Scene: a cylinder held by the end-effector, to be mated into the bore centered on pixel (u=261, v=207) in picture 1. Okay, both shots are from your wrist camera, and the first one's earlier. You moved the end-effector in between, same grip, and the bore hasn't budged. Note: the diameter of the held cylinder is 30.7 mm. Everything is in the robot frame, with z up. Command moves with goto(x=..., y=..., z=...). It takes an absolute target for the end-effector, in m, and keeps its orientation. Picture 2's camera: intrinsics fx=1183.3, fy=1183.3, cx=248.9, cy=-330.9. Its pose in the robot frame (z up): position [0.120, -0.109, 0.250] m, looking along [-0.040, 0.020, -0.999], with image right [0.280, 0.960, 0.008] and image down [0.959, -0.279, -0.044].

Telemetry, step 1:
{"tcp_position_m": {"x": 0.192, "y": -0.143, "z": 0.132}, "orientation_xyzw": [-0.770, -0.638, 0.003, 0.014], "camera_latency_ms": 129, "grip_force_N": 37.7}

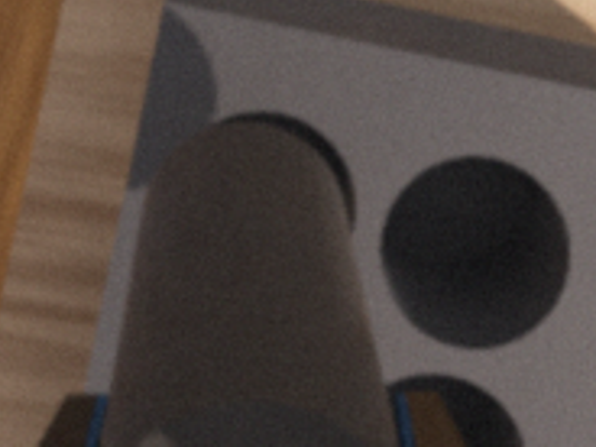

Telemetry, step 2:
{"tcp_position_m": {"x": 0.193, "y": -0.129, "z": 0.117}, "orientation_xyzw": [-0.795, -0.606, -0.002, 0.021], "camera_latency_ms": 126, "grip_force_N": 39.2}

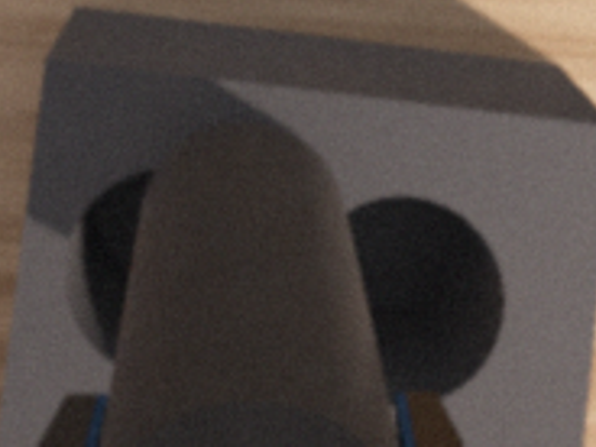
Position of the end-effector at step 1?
{"x": 0.192, "y": -0.143, "z": 0.132}
